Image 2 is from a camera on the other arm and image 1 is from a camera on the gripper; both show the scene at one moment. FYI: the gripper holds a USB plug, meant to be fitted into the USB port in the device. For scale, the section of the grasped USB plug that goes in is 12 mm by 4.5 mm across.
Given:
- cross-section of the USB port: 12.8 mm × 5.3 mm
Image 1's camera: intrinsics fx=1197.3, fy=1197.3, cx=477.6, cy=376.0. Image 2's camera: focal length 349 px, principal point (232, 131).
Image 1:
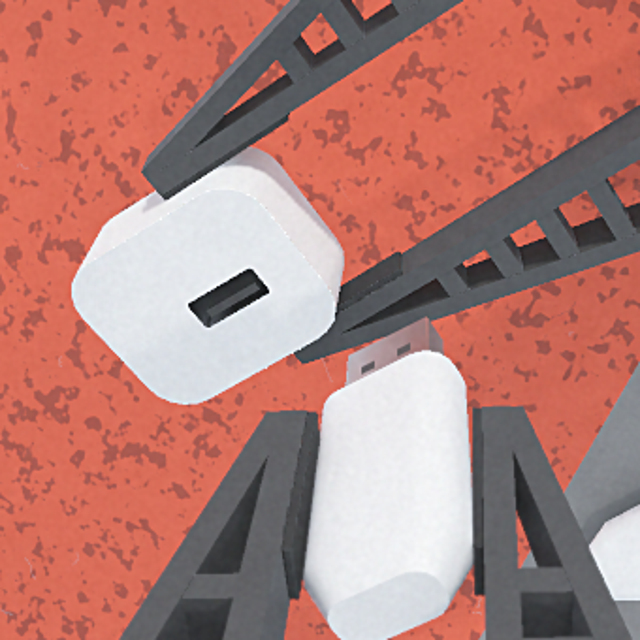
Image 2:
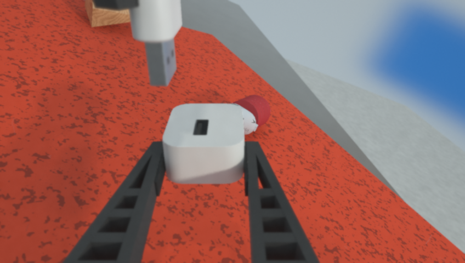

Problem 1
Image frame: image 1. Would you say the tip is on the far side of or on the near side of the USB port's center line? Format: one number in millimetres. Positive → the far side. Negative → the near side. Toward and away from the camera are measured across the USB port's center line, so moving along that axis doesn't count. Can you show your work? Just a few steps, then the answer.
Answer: Image 1: tip at (395, 348), USB port at (228, 298)
Image 2: tip at (164, 77), USB port at (201, 127)
Let g be the gap along the axis, d the offset away from image 1's camera, and s the offset to the right in image 1
s ≈ 24.4 mm
In image 1 it looks -0.7 mm out along the axis: 0.53 g + 0.84 d - 0.1 s = -0.7
In image 2 it looks 13.7 mm out along the axis: 0.88 g + 0.37 d - 0.28 s = 13.7
Solving: g = 30.6 mm, d = -17.2 mm
Answer: -17.2

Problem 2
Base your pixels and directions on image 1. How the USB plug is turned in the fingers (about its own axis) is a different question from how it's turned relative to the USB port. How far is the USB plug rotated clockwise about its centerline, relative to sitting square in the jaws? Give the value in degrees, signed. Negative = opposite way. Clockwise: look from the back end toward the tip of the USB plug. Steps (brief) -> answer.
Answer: Across its tip, its midline runs from (356, 368) to (435, 328)
Square in the fingers, that would run from (349, 350) to (441, 346)
So it's rolled about 27° counterclockwise
Answer: -27

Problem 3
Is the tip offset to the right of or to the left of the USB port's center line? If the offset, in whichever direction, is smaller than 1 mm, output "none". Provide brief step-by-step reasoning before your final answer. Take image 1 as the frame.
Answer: Tip at (395, 348), USB port at (228, 298)
Gap along the axis ≈ 30.5 mm
Pushed straight in, it lands at (406, 240)
Its miss has a component of 160.8 px right
Scale that way ≈ 6.58 px/mm
Offset = 160.8 / 6.58 = 24.4 mm
Answer: right

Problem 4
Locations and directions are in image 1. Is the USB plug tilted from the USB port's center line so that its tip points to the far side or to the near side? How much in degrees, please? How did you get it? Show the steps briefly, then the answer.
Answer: If it were straight, the USB plug would be seen about 33° from end-on
It's seen about 31° from end-on
Its back end leans 33 - 31 = 2° to the near side, so its tip points to the far side
Answer: 2 deg to the far side
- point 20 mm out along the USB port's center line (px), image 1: (204, 368)
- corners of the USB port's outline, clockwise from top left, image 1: (185, 304), (250, 266), (271, 292), (207, 329)
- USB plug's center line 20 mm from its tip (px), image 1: (393, 437)
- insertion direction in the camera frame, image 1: [-0.01, -0.56, 0.83]
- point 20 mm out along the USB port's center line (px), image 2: (198, 77)
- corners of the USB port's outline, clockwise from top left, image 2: (195, 119), (209, 119), (207, 135), (192, 135)
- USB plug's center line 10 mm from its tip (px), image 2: (160, 40)
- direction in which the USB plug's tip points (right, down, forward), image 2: [0.00, 0.85, 0.52]
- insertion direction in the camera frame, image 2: [0.00, 0.88, 0.48]
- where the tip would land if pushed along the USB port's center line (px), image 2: (173, 171)

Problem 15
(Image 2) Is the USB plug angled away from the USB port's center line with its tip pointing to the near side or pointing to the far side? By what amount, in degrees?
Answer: 3 deg to the far side
